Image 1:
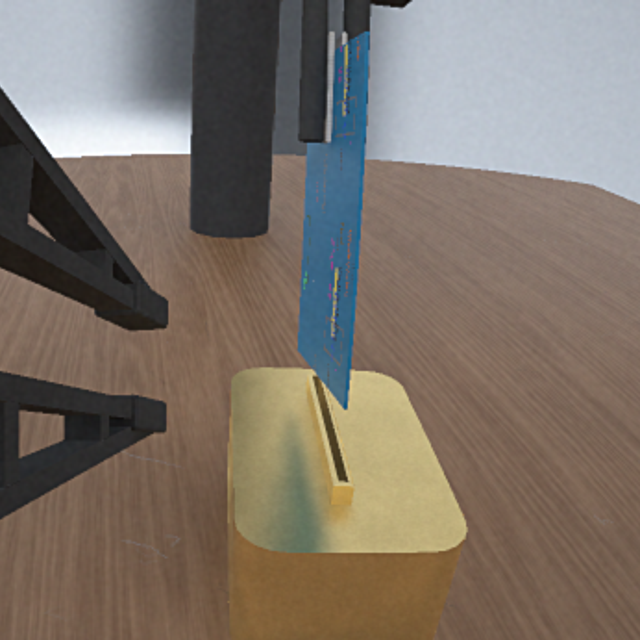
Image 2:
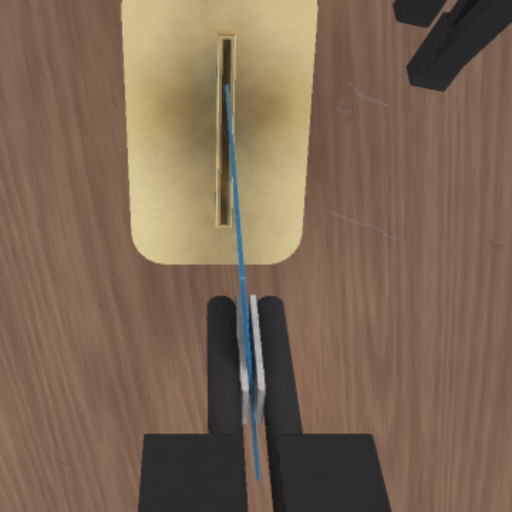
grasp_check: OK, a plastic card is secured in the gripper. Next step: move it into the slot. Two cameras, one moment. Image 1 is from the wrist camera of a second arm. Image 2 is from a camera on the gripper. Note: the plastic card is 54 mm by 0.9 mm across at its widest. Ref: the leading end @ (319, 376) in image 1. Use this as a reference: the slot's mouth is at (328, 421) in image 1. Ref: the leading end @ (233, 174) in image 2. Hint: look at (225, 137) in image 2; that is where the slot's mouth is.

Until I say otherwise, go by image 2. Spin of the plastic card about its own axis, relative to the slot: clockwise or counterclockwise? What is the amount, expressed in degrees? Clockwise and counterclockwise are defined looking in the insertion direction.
counterclockwise, 6 deg

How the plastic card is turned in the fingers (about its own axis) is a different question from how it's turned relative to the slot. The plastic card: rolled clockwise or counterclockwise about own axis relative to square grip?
counterclockwise

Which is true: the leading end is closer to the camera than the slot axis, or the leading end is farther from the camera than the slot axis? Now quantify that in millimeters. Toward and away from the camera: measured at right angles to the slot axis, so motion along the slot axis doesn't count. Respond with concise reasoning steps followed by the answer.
Image 2: leading end at (233, 174), slot at (225, 137)
Image 1: leading end at (319, 376), slot at (328, 421)
Let g be the gap along the axis, d the offset away from image 2's camera, and s the offset to the right in image 2
s ≈ 1.3 mm
In image 2 it looks 10.7 mm out along the axis: 0.28 g + 0.96 d - 0.01 s = 10.7
In image 1 it looks 11.9 mm out along the axis: 0.87 g + 0.47 d - 0.15 s = 11.9
Solving: g = 9.3 mm, d = 8.4 mm
Answer: farther, 8.4 mm

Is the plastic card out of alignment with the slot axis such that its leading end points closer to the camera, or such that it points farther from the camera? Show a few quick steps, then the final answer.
Leading end at (233, 174)
50 mm back along its center line: (242, 278)
If it were straight, that would be at (242, 247)
The difference has a component of 31.9 px farther from the camera
At about 3.93 px/mm, that's 31.9 / 3.93 = 8.1 mm
Its tail end leans asin(8.1 / 50) = 9° that way, so its leading end points closer to the camera
Answer: closer

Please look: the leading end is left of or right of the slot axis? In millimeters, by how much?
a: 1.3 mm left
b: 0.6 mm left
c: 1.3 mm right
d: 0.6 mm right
c

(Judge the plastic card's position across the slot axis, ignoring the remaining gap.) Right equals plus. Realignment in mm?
-1.3 mm
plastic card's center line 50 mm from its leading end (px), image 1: (329, 188)
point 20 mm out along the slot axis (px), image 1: (336, 353)
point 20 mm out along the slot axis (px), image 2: (227, 158)
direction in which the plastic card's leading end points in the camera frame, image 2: [0.00, -0.59, 0.81]
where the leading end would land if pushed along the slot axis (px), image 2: (232, 164)
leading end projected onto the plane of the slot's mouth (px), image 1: (315, 406)

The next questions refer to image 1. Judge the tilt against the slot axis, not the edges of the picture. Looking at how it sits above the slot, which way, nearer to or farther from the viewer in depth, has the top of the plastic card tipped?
Away from the viewer
